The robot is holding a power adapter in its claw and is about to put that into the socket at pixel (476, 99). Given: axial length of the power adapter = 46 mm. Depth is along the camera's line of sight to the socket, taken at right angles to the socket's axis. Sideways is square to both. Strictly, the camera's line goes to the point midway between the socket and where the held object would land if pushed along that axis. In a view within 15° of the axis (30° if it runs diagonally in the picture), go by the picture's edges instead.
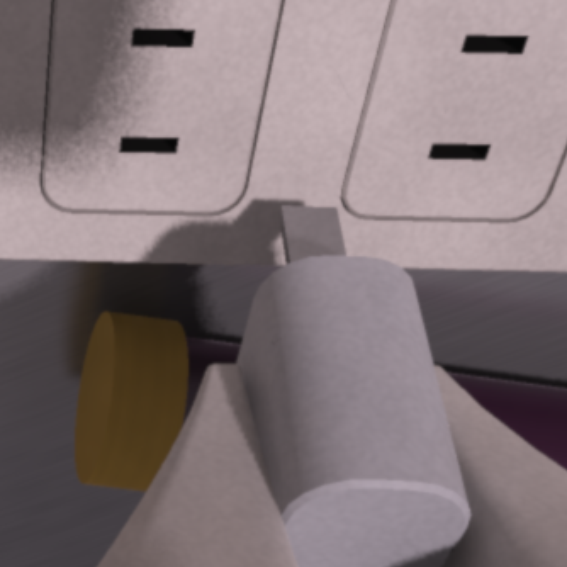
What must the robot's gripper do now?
Tilt the power adapter's back end 9° to the right and 7° toward the viewer, pivoting on its tip. Move the power adapter 25 mm to the right and 3 mm toward the viewer. Then push it straight in.
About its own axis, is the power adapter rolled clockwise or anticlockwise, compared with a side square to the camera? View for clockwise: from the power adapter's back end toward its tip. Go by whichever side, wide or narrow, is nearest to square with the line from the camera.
Clockwise
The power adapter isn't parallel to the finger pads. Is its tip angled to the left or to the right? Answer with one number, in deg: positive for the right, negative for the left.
3
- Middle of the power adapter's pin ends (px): (295, 250)
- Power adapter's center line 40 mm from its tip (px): (339, 526)
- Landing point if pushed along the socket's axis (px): (288, 231)
